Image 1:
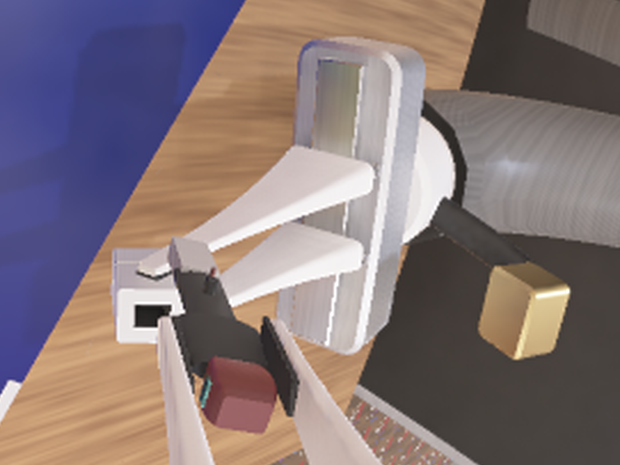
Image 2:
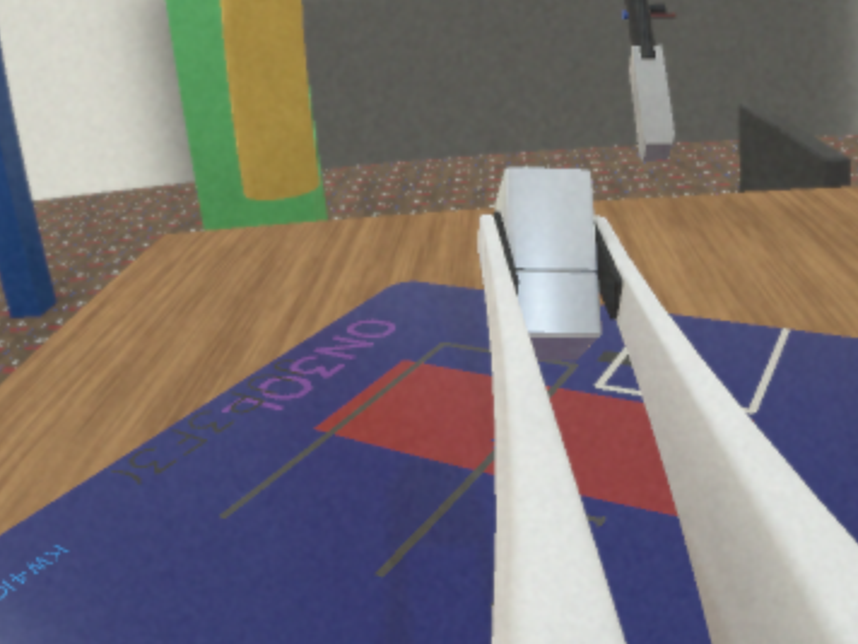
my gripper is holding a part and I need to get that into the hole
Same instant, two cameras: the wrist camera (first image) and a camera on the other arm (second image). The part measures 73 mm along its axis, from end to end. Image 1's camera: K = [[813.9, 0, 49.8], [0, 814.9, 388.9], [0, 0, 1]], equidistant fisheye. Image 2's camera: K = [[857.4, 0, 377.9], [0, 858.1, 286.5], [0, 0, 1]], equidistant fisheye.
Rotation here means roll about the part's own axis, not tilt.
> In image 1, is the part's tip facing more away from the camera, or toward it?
away
